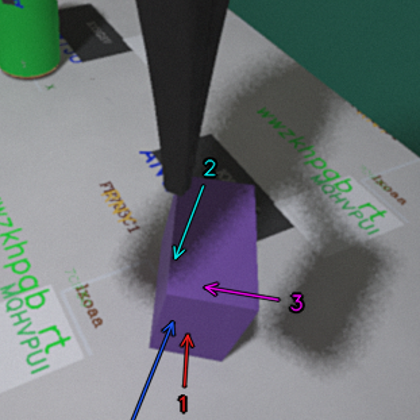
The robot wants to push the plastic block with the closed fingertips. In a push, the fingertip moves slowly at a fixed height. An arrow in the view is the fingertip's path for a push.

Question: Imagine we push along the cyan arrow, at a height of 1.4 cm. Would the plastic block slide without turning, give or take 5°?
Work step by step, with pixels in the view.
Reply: The push goes from [203, 185] to [175, 258].
In the view, it goes mostly down.
The center of mass is at [200, 268]. Projected to the push's height, it's at [194, 283].
The push's line passes left of the center of mass.
Pushing down, left of the center of mass, turns it counterclockwise.
Answer: No
